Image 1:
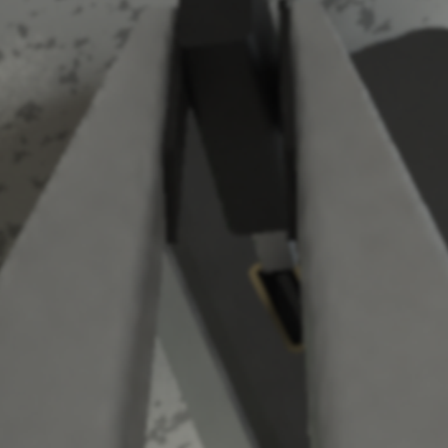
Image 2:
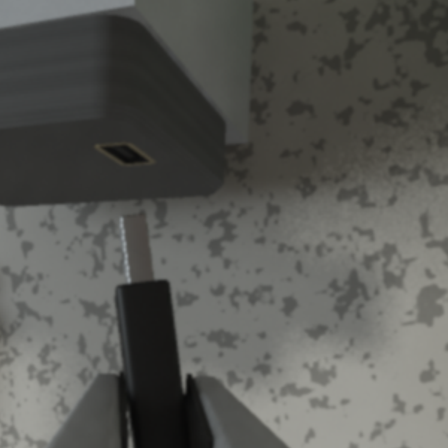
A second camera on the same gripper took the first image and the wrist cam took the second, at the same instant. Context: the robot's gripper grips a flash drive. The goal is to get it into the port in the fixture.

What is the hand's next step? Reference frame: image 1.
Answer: Swing the flash drive's tail end 9° to the right and 3° further from the camera, pivoting on its tip. Roll it 23° anticlockwise, as seen from its tail end. Move the flash drive 1.6 mm to the right and 2.9 mm nearer to the camera. Then slide it straight in.
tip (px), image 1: x=278, y=229
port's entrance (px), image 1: x=290, y=301
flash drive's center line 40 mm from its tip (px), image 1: x=224, y=26
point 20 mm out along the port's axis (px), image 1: x=290, y=205
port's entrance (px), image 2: x=126, y=154
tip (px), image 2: x=132, y=222
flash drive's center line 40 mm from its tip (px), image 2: x=159, y=444
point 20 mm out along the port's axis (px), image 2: x=122, y=268
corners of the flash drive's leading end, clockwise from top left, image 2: x=120, y=215, x=146, y=212, x=143, y=227, x=119, y=230
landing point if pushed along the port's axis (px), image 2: x=134, y=159
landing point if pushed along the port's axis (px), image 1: x=278, y=282
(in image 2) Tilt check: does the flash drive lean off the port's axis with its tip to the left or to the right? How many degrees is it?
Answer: left, 9°
